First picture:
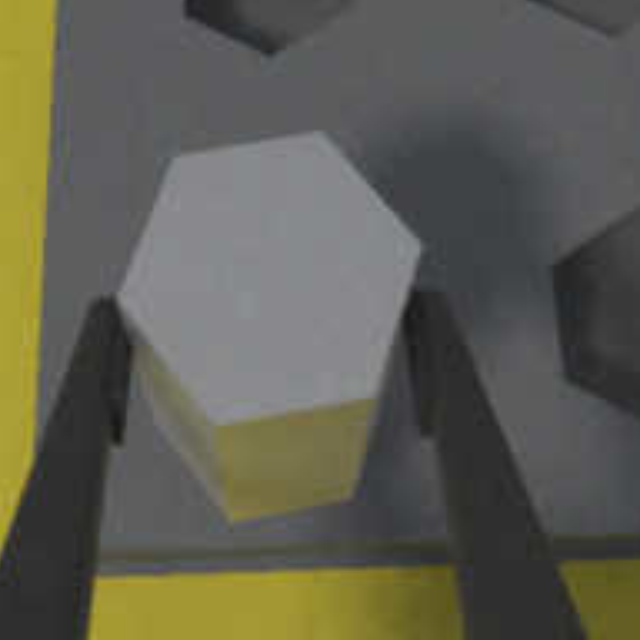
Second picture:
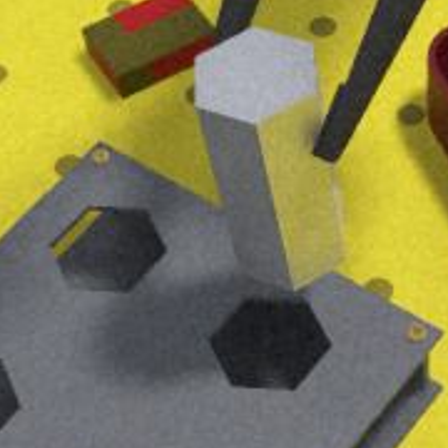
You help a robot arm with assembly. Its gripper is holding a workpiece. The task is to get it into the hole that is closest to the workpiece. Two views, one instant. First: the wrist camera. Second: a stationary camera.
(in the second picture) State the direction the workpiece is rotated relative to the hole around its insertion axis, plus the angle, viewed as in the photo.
clockwise, 21°
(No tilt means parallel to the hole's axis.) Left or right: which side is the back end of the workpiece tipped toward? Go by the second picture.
Left
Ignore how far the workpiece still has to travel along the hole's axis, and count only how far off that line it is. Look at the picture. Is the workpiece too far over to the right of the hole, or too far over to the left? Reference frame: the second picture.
right
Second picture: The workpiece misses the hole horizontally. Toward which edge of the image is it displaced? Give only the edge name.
right
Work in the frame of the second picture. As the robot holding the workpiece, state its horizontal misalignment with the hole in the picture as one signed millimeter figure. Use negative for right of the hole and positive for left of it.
-10 mm
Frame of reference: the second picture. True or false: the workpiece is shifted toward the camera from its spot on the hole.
False
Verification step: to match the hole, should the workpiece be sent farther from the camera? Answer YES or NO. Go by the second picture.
NO
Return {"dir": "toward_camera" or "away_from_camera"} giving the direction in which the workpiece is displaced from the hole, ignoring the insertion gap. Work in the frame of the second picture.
{"dir": "away_from_camera"}
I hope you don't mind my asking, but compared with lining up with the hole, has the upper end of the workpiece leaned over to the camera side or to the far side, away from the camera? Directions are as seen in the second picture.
Far side
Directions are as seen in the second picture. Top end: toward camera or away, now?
away
